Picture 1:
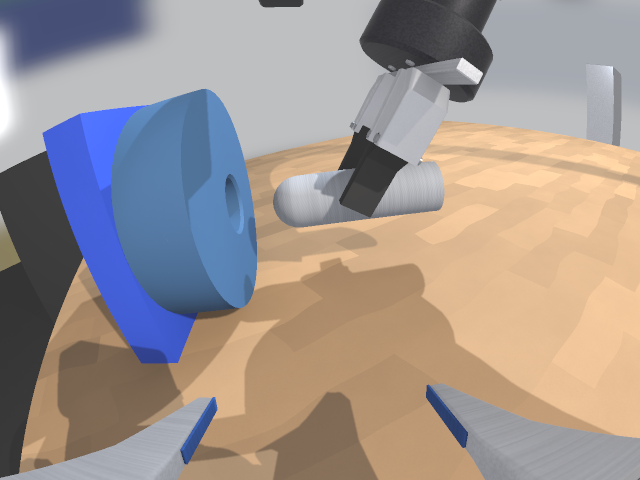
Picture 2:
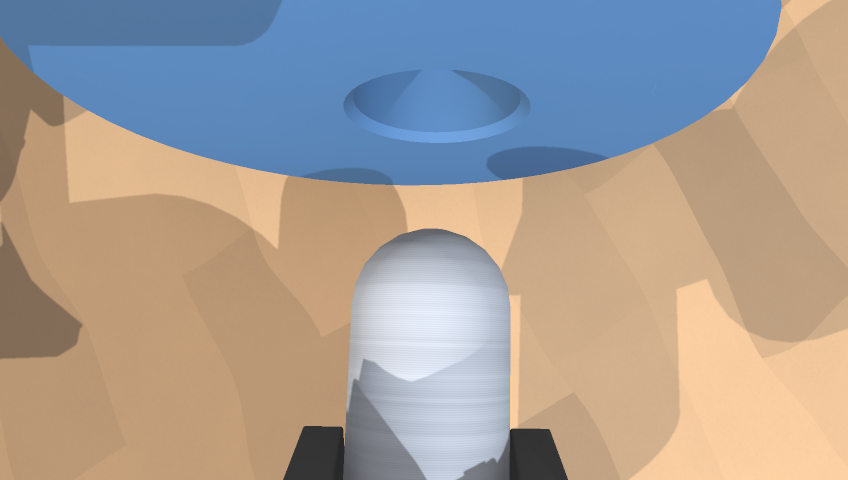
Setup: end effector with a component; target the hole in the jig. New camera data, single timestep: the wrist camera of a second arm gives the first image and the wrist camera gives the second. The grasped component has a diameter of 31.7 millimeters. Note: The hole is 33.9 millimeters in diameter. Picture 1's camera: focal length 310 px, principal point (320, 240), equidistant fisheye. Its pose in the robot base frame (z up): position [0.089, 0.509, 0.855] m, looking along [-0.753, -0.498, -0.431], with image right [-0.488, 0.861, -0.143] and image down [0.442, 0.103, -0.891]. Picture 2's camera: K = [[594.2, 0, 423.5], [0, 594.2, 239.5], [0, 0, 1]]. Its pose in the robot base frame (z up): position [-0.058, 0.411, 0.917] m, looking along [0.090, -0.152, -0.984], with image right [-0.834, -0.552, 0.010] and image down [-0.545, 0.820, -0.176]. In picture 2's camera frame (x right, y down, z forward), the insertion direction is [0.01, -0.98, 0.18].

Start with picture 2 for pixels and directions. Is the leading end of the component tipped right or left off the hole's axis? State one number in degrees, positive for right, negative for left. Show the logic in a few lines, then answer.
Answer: Leading end at (432, 231)
30 mm back along its center line: (428, 381)
If it were straight, that would be at (431, 381)
The difference has a component of 2.5 px left
At about 5.09 px/mm, that's 2.5 / 5.09 = 0.5 mm
Its back end leans asin(0.5 / 30) = 1° that way, so its leading end points right
=> 1

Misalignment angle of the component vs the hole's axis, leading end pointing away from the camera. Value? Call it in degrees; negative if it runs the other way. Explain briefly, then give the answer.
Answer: If it were straight, the component would be seen about 79° from end-on
It's seen about 80° from end-on
Its back end leans 80 - 79 = 1° farther from the camera, so its leading end points closer to the camera
=> -1

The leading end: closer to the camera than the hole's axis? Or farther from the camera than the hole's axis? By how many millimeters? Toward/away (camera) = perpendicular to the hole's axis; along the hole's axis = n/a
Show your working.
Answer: Picture 2: leading end at (432, 231), hole at (436, 111)
Picture 1: leading end at (274, 205), hole at (235, 204)
Let g be the gap along the axis, d the offset away from picture 2's camera, and s the offset to the right in picture 2
s ≈ -0.5 mm
In picture 2 it looks 23.9 mm out along the axis: 0.92 g + 0.38 d = 23.9
In picture 1 it looks 4.9 mm across the axis (down is positive): 0.95 d - 0.3 s = 4.9
Solving: g = 23.9 mm, d = 5.0 mm
=> Farther, 5.0 mm

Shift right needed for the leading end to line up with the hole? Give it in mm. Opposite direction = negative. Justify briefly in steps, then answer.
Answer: Leading end at (432, 231), hole at (436, 111)
Gap along the axis ≈ 23.8 mm
Pushed straight in, it lands at (434, 120)
Its miss has a component of 2.3 px left
Scale that way ≈ 4.81 px/mm
Offset = 2.3 / 4.81 = 0.5 mm
=> 0.5
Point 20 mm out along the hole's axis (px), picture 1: (266, 198)
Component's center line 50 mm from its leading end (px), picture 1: (355, 194)
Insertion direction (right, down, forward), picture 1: [-0.99, 0.15, 0.01]
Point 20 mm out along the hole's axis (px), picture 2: (435, 207)
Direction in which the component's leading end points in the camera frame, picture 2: [0.03, -0.99, 0.16]
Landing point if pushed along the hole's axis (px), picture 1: (236, 211)
